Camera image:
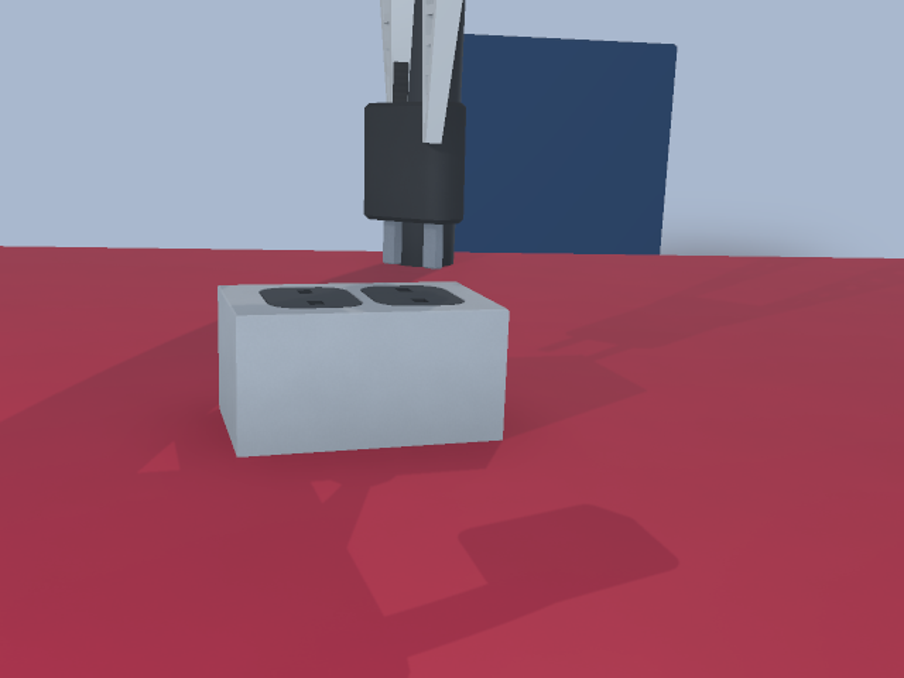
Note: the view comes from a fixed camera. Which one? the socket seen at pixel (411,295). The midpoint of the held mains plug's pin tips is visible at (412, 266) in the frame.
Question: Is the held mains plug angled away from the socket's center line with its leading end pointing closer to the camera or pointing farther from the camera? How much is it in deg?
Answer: closer, 3°

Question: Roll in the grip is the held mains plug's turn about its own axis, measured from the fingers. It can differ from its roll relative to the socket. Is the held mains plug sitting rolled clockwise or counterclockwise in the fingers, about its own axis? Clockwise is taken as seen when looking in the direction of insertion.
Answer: counterclockwise

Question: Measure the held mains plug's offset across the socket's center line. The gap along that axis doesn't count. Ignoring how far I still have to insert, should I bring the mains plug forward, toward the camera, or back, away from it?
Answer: I should bring it forward.

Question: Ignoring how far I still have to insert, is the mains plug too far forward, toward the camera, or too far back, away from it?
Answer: It's too far back.

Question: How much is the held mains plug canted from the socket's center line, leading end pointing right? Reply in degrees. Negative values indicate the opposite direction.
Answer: 1

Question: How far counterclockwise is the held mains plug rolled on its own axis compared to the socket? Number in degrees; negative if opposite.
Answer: 30
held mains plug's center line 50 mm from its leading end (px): (414, 134)
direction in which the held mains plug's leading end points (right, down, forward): [-0.02, 0.98, 0.18]
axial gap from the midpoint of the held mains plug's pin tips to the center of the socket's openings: 7.9 mm
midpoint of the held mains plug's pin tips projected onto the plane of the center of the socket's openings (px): (411, 286)
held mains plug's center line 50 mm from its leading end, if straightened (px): (415, 134)
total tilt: 3°
